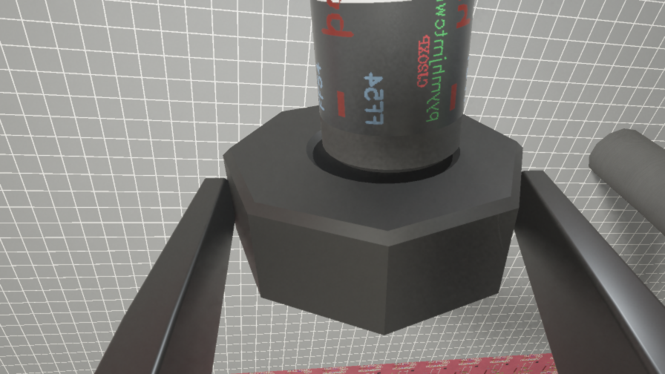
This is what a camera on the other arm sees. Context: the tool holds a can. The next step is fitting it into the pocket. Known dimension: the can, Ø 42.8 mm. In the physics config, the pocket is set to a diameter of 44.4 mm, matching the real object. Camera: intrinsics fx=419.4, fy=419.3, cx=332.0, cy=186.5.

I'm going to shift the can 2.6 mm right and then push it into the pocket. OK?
No. That move goes the wrong way. Tilt the can's rear end 2° right, pivoting on its leading end. Move the can 2.6 mm left. Then slide it straight in.
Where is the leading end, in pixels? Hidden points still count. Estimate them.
(389, 143)
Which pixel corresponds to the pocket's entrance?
(381, 145)
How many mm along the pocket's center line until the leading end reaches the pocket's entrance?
0.9 mm
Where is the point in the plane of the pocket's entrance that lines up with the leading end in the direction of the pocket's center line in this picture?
(389, 145)
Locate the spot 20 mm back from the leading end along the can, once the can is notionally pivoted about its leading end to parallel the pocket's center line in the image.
(392, 80)
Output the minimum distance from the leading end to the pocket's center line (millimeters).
2.6
